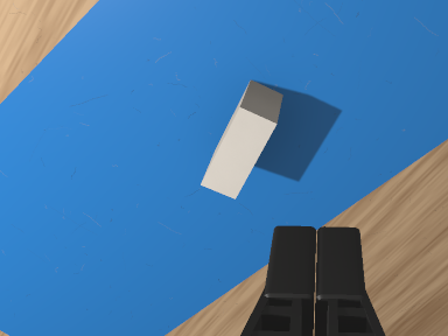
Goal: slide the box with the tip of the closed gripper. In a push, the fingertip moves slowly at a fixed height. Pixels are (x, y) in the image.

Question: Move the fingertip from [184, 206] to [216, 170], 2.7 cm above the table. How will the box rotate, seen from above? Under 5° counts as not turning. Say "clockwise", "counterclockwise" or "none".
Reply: none
